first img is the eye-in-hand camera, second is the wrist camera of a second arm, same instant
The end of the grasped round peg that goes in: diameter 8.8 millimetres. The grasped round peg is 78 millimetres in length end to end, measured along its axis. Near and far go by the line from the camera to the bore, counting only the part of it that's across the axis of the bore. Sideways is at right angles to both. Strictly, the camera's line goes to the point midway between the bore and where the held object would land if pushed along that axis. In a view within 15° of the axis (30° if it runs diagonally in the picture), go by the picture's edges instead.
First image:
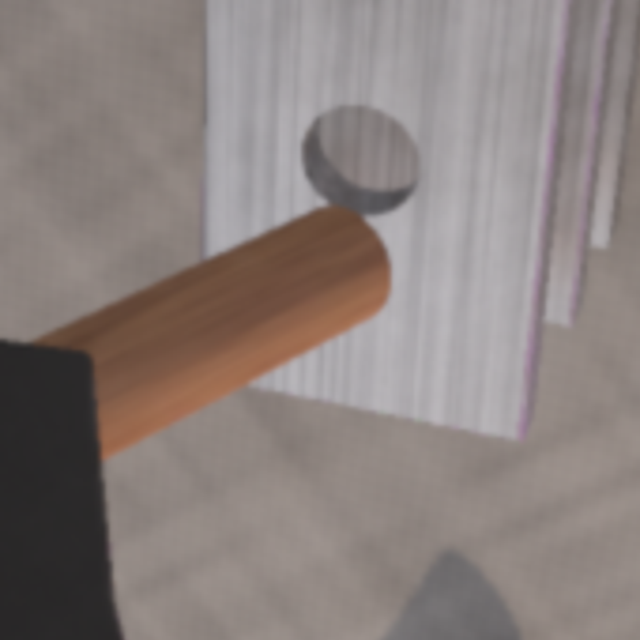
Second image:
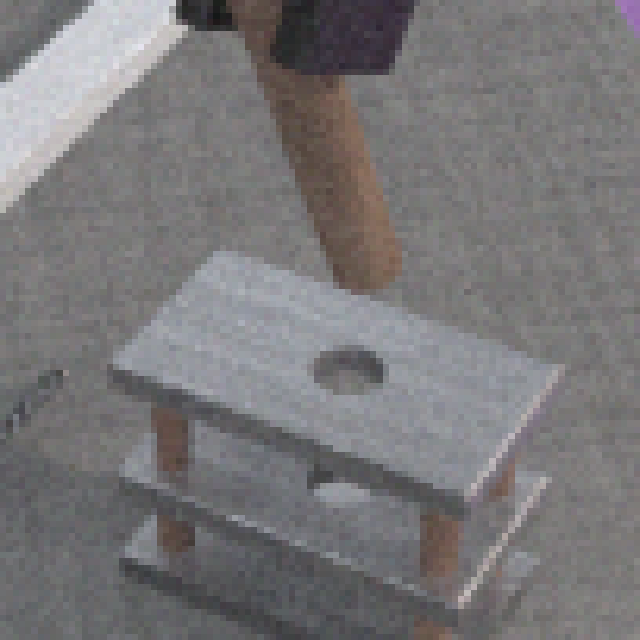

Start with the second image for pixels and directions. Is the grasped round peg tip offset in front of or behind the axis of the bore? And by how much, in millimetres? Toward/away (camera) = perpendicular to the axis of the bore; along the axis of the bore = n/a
behind, 2.5 mm

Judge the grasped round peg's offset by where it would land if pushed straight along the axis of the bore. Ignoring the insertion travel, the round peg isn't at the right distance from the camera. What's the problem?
It's too far from the camera.

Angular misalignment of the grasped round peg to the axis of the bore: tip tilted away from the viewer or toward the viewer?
away

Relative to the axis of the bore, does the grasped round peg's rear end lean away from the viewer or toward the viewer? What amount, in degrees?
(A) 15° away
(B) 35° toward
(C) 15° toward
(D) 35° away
C

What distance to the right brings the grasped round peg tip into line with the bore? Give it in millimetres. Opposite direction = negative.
-1.8

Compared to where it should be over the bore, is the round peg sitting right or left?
right

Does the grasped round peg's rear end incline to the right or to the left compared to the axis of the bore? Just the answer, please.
left
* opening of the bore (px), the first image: (360, 161)
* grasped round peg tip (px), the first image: (341, 264)
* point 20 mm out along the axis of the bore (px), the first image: (277, 285)
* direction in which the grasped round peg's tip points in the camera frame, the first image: [0.69, -0.33, 0.64]
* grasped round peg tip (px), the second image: (366, 264)
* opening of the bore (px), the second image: (347, 371)
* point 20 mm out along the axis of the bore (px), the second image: (352, 241)
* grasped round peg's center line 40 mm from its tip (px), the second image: (287, 39)
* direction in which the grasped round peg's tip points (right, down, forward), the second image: [0.25, 0.42, 0.87]
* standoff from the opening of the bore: 14.8 mm
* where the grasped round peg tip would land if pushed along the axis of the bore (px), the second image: (362, 358)
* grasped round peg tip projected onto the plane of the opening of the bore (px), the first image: (398, 173)
